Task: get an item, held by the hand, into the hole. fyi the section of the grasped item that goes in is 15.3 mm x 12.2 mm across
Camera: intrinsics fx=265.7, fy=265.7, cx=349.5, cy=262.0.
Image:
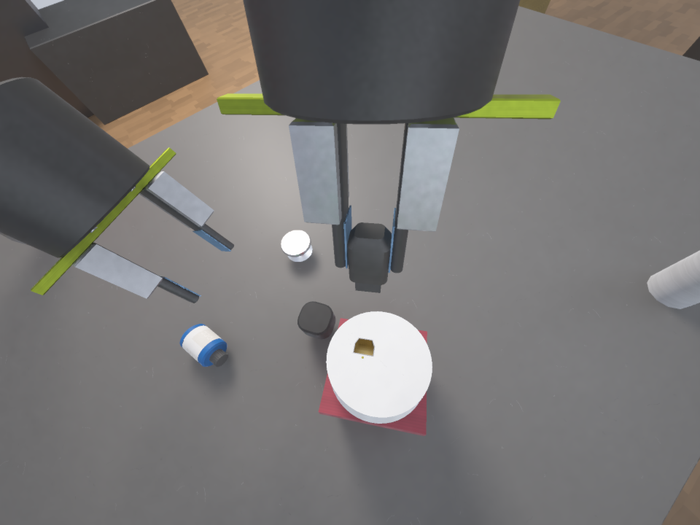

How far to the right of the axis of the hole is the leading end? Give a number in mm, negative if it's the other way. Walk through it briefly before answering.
Leading end at [368, 284], hole at [364, 346]
Gap along the axis ≈ 76.4 mm
Pushed straight in, it lands at [367, 336]
Its miss has a component of 3.2 px right
Scale that way ≈ 1.2 px/mm
Offset = 3.2 / 1.2 = 2.7 mm
Answer: 2.7
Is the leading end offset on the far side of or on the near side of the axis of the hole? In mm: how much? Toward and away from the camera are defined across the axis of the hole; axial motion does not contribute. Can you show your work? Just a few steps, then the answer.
Leading end at [368, 284], hole at [364, 346]
Gap along the axis ≈ 76.4 mm
Pushed straight in, it lands at [367, 336]
Its miss has a component of 10.7 px to the far side
Scale that way ≈ 1.15 px/mm
Offset = 10.7 / 1.15 = 9.3 mm
Answer: 9.3 mm to the far side
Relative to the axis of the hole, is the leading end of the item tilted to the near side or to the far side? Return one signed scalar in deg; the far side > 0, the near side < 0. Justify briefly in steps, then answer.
If it were straight, the item would be seen about 35° from end-on
It's seen about 38° from end-on
Its tail end leans 38 - 35 = 3° to the far side, so its leading end points to the near side
Answer: -3
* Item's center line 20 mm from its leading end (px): [369, 262]
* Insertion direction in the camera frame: [0.04, 0.64, 0.77]
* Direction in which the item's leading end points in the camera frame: [0.04, 0.67, 0.74]
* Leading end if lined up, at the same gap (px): [364, 296]
